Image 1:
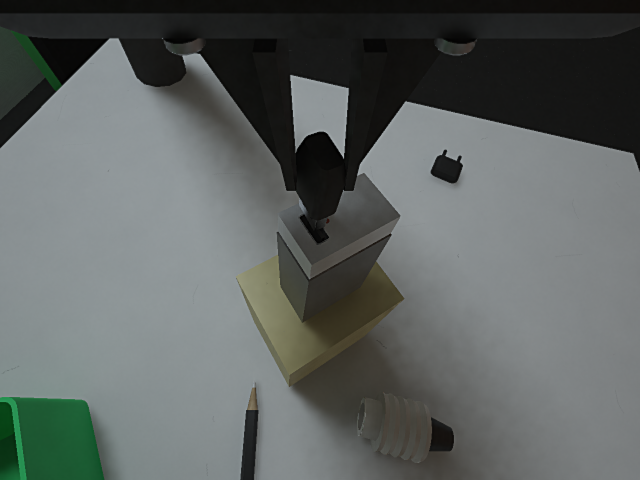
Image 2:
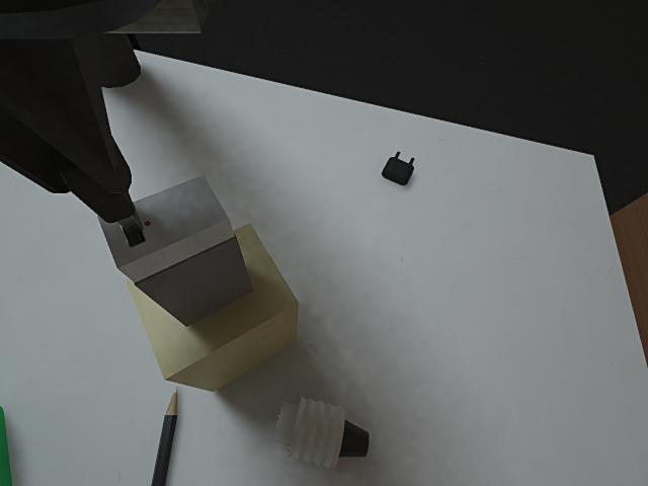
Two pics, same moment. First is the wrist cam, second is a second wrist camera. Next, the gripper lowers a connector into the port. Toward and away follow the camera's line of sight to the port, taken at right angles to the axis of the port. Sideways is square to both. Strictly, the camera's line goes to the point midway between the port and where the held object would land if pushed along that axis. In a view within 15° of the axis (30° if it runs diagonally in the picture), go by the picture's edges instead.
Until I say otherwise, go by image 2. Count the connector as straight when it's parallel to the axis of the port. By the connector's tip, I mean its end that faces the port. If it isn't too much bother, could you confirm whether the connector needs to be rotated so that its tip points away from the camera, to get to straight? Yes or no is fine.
No
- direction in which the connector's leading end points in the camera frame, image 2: [-0.11, 0.39, 0.91]
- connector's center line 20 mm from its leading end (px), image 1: [317, 184]
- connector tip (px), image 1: [311, 215]
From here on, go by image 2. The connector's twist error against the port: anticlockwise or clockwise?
The twist error is clockwise.
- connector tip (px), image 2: [132, 218]
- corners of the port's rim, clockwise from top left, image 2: [119, 219], [133, 214], [145, 240], [130, 247]
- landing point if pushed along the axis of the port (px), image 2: [132, 219]
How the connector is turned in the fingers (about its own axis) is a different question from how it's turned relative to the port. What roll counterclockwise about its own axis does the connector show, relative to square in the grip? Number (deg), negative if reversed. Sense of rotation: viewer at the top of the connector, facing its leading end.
29
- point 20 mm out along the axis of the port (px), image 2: [101, 195]
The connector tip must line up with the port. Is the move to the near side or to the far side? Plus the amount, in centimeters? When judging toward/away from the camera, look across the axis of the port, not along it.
0.4 cm to the near side
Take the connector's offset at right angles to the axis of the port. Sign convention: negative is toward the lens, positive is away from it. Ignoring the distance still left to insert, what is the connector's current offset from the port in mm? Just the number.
4
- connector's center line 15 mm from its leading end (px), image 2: [110, 195]
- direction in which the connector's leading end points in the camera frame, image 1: [-0.11, 0.39, 0.91]
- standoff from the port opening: 0.1 cm
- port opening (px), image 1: [314, 227]
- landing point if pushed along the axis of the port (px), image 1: [311, 216]
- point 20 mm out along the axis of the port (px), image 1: [318, 193]
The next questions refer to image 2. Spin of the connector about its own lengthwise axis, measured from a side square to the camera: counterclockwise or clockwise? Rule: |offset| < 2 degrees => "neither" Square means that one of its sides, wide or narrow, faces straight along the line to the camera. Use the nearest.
clockwise
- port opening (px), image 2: [132, 230]
